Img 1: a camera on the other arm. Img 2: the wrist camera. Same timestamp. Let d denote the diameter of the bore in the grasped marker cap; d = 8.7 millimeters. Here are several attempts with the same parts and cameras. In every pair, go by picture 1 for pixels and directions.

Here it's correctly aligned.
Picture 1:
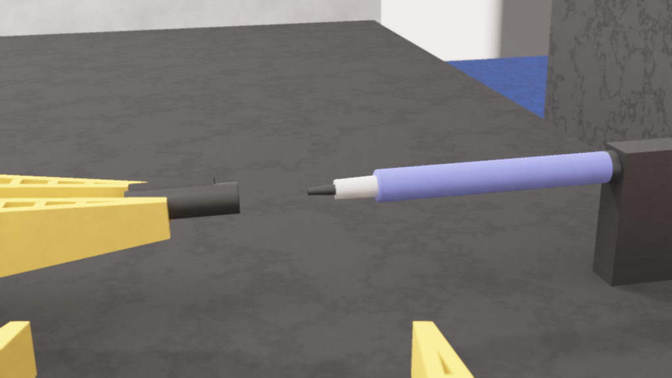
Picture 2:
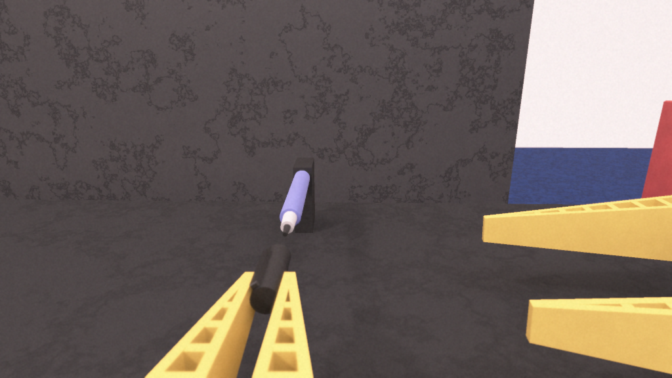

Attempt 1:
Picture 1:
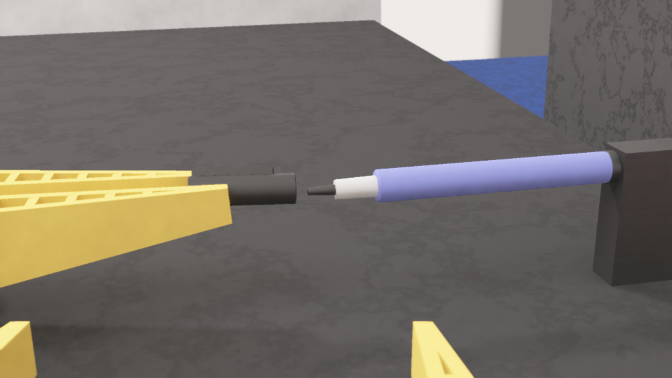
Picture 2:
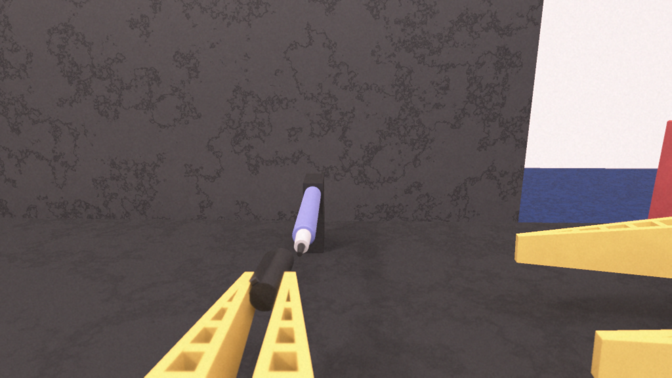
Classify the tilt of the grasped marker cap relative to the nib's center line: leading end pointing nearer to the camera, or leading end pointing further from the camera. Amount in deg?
nearer, 2 degrees
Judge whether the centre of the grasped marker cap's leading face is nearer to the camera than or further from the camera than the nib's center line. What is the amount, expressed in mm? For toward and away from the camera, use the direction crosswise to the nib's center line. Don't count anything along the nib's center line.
further, 8 mm
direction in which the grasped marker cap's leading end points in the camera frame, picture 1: [0.99, -0.03, 0.12]
